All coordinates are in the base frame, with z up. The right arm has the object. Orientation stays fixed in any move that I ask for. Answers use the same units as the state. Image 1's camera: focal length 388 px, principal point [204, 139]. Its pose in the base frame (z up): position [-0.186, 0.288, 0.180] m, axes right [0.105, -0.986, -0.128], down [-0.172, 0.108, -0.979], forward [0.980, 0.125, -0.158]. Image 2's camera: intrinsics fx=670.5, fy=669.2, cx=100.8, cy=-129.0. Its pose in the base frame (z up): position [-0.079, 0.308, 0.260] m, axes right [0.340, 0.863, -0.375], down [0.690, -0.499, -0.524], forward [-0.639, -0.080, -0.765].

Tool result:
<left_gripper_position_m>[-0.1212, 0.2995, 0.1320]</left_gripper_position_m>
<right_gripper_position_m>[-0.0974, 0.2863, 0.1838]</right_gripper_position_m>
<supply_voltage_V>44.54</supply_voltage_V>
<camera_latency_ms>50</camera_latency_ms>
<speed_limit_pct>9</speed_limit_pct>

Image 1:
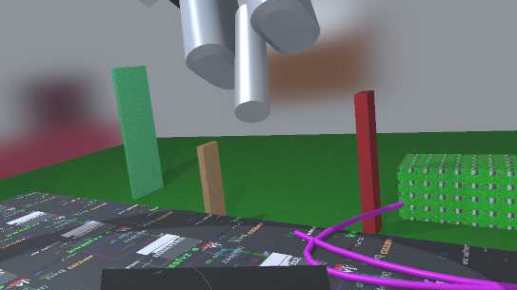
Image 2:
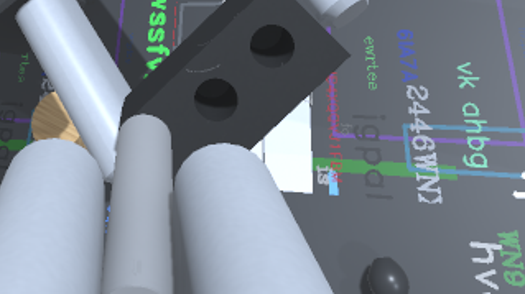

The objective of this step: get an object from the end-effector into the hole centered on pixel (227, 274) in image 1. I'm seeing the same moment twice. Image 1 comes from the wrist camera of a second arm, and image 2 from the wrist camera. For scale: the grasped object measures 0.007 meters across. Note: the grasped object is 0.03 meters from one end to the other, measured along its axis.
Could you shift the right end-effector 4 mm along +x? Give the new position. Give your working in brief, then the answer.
Now at [-0.0974, 0.2863, 0.1838]
Move by [0.0040, 0.0000, 0.0000]
x: -0.0974 + 0.0040 = -0.0934
y: 0.2863 + 0.0000 = 0.2863
z: 0.1838 + 0.0000 = 0.1838
Answer: [-0.0934, 0.2863, 0.1838]
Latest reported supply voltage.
44.54 V
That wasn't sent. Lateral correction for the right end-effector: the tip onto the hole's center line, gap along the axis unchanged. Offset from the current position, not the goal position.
[0.0076, 0.0078, -0.0059]
